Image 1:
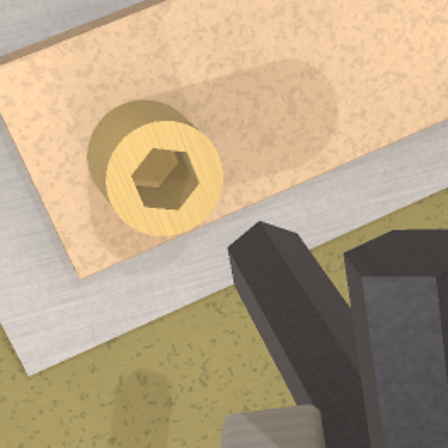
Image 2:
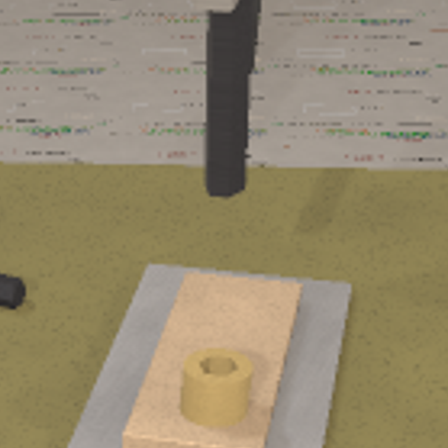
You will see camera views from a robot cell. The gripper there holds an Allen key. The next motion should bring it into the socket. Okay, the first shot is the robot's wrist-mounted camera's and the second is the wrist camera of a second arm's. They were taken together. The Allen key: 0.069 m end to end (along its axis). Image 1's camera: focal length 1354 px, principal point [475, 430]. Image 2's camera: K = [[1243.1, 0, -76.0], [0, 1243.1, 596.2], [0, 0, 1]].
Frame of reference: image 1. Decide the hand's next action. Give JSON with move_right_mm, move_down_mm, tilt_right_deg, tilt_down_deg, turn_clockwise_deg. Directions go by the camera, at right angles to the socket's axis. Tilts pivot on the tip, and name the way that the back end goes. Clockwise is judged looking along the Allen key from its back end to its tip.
{"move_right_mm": -0.6, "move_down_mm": 3.2, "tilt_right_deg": 7, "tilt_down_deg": 1, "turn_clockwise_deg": -11}
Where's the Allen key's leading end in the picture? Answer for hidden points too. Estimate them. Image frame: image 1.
[264, 258]
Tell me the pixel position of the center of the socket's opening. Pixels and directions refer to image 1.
[165, 179]
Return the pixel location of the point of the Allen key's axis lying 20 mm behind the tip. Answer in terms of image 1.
[305, 324]
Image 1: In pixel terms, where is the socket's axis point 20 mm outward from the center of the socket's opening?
[207, 225]
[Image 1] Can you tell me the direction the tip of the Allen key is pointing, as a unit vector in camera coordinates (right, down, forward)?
[-0.33, -0.43, 0.84]
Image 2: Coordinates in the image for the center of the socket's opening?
[218, 365]
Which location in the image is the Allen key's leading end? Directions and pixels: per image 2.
[224, 189]
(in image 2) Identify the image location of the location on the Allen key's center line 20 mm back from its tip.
[227, 97]
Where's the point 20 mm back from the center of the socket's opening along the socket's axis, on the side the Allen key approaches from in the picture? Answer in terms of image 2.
[227, 286]
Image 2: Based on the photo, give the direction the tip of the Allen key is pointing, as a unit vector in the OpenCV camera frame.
[0.14, 0.69, 0.71]
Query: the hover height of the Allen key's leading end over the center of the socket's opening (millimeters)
41.5
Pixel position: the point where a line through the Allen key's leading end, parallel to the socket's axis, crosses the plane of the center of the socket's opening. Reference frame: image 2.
[206, 361]
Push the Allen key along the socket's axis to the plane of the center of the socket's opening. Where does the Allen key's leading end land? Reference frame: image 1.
[167, 156]
